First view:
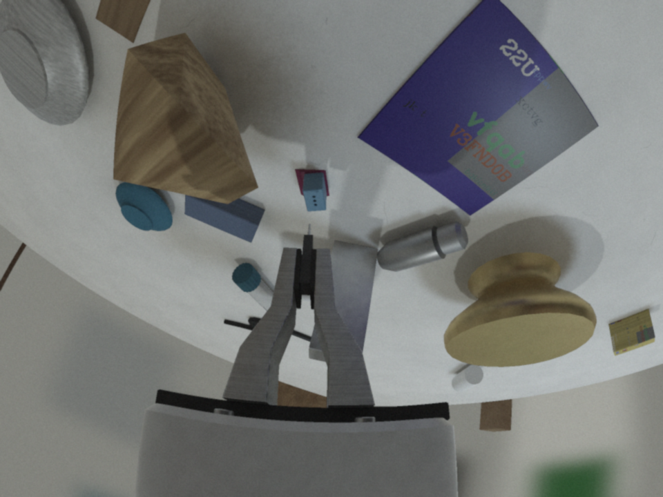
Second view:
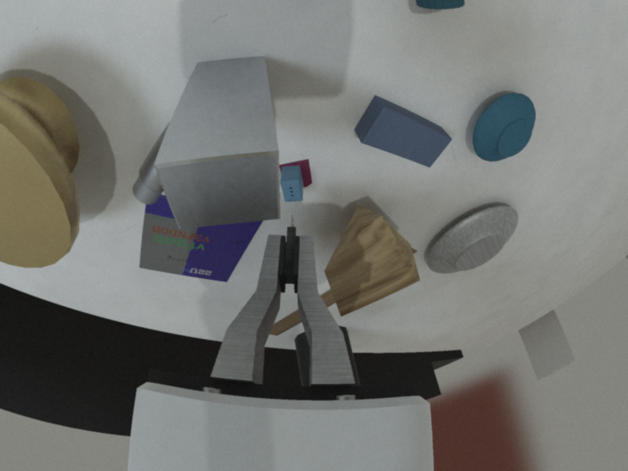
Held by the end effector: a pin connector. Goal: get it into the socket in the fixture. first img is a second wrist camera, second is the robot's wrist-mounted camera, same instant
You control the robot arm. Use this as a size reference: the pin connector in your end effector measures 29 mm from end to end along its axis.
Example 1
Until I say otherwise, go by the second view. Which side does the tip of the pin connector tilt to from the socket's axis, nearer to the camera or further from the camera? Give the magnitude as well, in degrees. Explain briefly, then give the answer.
If it were straight, the pin connector would be seen about 51° from end-on
It's seen about 53° from end-on
Its rear end leans 53 - 51 = 2° further from the camera, so its tip points nearer to the camera
=> 2° nearer
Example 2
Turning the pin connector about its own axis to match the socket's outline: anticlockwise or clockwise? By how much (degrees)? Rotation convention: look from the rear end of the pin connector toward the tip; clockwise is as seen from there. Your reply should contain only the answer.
8° anticlockwise
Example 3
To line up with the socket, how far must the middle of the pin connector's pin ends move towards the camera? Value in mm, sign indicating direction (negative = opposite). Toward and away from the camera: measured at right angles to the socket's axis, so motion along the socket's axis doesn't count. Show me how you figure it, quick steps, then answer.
The second view: tip at (292, 219), socket at (291, 192)
The first view: tip at (309, 228), socket at (314, 200)
Let g be the gap along the axis, d the offset away from the second view's camera, and s the offset to the right in the second view
s ≈ 1.3 mm
In the second view it looks 11.9 mm out along the axis: 0.71 g + 0.7 d = 11.9
In the first view it looks 11.5 mm out along the axis: 0.71 g - 0.71 d - 0.02 s = 11.5
Solving: g = 16.5 mm, d = 0.3 mm
=> +0.3
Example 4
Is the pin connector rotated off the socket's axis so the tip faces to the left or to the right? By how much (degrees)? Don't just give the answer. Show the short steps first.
Tip at (292, 219)
20 mm back along its center line: (290, 259)
If it were straight, that would be at (289, 258)
The difference has a component of 0.7 px to the right
At about 2.51 px/mm, that's 0.7 / 2.51 = 0.3 mm
Its rear end leans asin(0.3 / 20) = 1° that way, so its tip points to the left
=> 1° left
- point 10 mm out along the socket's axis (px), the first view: (313, 217)
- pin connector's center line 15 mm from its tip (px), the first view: (307, 257)
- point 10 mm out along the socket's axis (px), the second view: (290, 207)
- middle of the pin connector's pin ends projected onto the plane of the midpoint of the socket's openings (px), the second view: (294, 192)
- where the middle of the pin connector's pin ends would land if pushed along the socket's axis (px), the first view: (311, 200)
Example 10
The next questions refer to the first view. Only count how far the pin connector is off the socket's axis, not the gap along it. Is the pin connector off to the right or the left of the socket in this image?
The left
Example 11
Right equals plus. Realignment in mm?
1.3 mm
